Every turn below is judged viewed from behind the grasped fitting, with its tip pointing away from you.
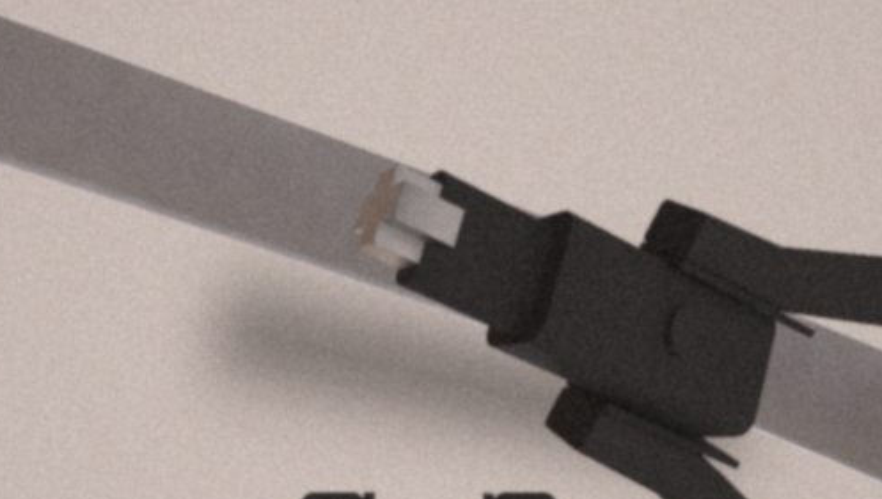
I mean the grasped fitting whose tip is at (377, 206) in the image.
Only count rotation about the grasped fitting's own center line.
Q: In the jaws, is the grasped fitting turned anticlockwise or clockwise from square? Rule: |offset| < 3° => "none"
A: clockwise
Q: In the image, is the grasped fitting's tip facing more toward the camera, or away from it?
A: toward
